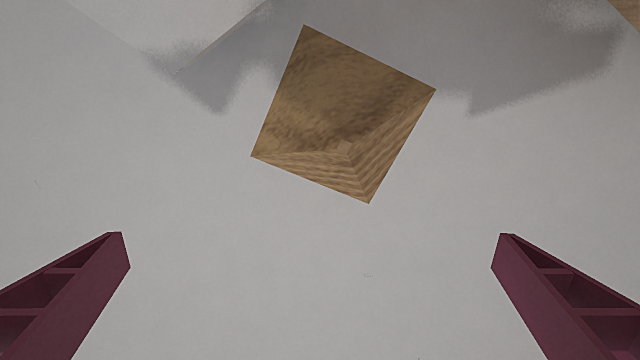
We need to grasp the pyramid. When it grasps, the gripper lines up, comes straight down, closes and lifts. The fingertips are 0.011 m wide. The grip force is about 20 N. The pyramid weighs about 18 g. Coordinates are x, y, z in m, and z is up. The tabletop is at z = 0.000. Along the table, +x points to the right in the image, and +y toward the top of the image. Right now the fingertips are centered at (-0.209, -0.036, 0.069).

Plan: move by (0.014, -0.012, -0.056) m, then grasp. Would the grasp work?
No.

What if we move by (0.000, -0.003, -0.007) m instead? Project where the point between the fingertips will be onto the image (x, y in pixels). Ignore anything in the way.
(312, 243)

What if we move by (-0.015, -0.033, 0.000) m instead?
(262, 343)

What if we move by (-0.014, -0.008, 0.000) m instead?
(261, 277)
